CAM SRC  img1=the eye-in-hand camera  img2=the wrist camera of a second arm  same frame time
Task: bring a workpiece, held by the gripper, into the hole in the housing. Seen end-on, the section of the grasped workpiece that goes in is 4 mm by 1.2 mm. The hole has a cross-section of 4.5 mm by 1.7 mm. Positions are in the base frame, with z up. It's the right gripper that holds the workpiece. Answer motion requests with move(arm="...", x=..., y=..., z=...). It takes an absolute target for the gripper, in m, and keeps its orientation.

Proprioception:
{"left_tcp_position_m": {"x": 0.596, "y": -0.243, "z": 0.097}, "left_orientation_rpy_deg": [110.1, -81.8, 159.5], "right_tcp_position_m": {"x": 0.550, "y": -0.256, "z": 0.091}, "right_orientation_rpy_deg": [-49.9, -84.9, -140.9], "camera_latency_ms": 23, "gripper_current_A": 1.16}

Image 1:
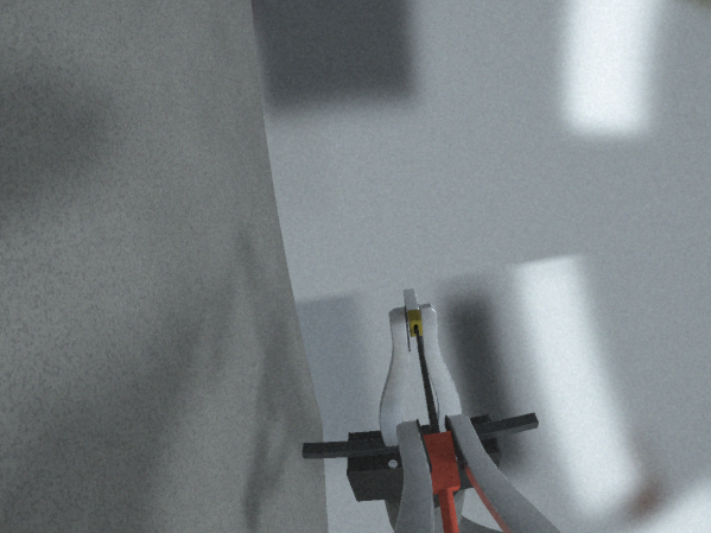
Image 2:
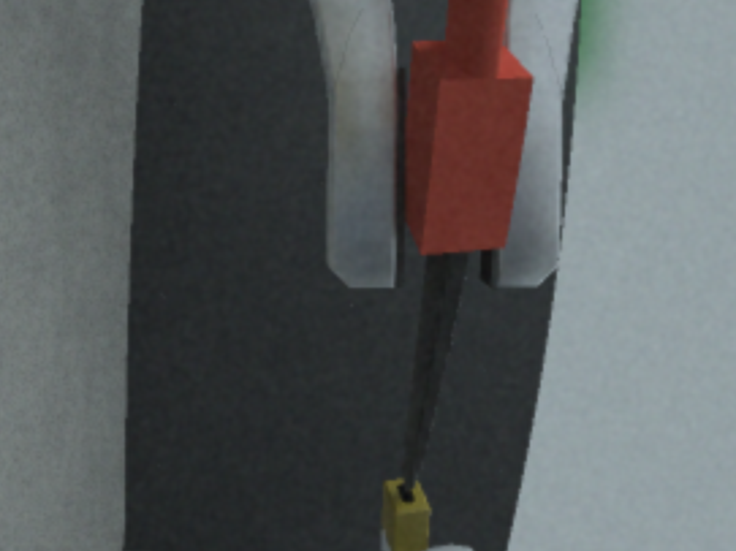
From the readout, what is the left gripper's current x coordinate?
0.596
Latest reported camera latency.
23 ms
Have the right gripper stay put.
move(arm="right", x=0.550, y=-0.256, z=0.091)
